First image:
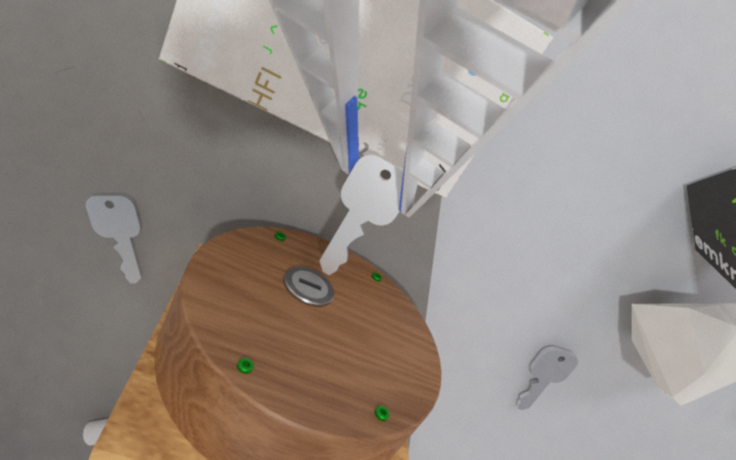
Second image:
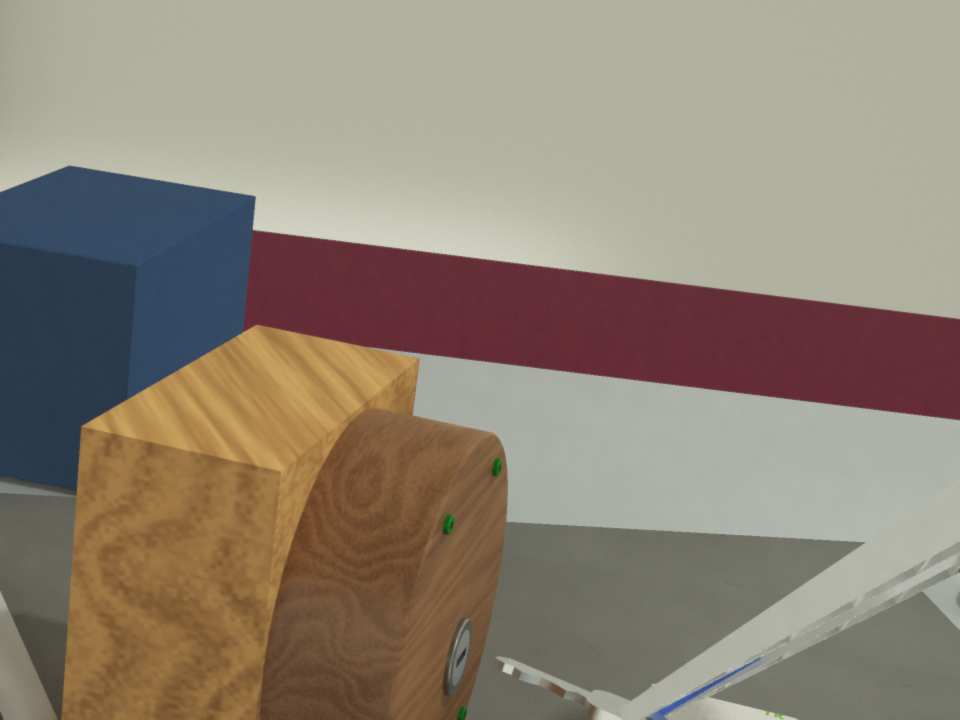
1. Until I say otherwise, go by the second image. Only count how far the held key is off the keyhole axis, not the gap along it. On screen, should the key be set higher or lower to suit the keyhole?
lower

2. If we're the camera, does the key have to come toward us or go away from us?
away from us

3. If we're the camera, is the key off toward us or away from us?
toward us

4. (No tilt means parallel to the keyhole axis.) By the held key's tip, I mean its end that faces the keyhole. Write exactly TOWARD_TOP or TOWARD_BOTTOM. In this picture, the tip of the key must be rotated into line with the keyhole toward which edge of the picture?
TOWARD_BOTTOM

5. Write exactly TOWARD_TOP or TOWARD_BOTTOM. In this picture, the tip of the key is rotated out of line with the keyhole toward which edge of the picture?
TOWARD_TOP
